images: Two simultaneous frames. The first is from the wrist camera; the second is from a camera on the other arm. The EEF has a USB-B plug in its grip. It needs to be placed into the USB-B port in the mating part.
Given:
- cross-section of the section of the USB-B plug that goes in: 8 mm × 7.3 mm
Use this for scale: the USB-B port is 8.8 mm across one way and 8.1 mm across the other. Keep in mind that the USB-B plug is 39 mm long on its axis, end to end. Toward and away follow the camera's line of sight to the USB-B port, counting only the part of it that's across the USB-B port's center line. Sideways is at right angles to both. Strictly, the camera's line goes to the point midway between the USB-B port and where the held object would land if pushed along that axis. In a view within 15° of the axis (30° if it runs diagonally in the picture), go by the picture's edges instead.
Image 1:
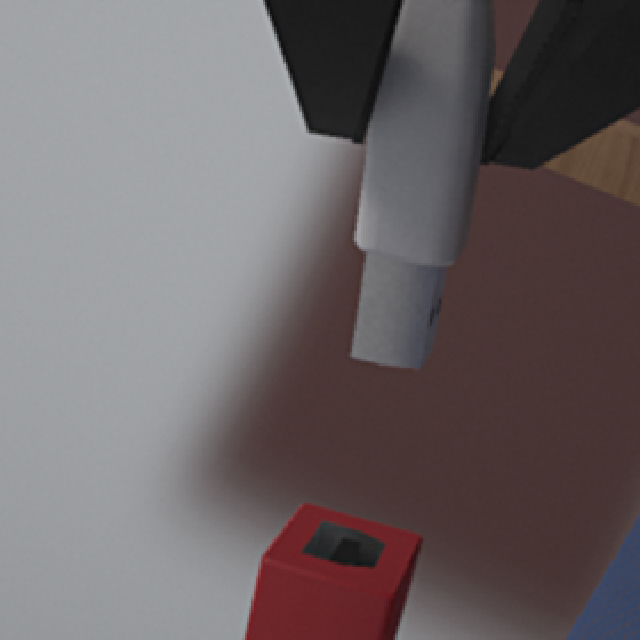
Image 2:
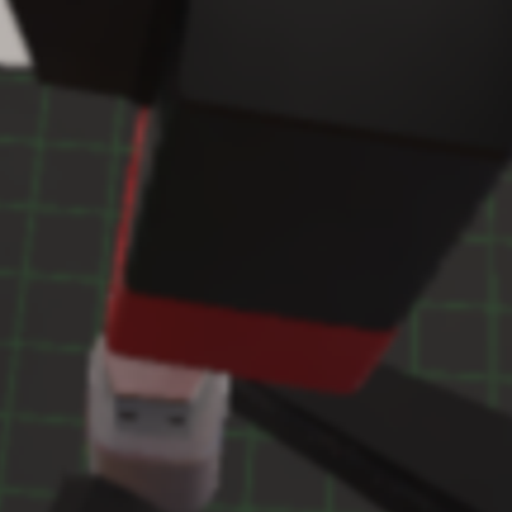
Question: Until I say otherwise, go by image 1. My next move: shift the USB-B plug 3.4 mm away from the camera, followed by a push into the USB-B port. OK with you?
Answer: Not yet. That move goes the wrong way. Swing the USB-B plug's rear end 2 degrees right and 5 degrees away from the camera, pivoting on its leading end. Turn it 2 degrees counterclockwise, as seen from its rear end. Shift the USB-B plug 3.4 mm towards the camera. Then slide it straight in.
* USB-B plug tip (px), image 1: x=394, y=352
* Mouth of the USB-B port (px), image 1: x=346, y=545
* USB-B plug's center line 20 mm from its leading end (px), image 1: x=422, y=173
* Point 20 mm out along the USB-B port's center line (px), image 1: x=383, y=383
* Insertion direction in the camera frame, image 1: [-0.15, 0.98, 0.10]
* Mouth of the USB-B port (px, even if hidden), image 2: x=247, y=259
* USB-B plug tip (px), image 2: x=157, y=349
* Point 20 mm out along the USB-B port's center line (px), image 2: x=209, y=348
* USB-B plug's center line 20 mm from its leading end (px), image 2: x=157, y=415
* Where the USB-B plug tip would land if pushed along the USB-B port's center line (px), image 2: x=192, y=250
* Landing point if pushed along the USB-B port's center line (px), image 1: x=353, y=532
